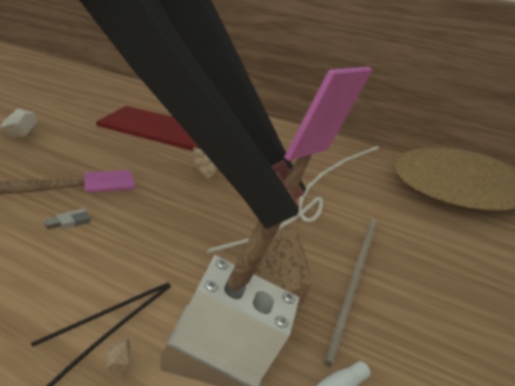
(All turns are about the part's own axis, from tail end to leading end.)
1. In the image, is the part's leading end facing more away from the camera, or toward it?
away
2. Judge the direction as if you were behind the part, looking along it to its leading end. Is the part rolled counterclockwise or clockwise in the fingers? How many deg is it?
27° clockwise
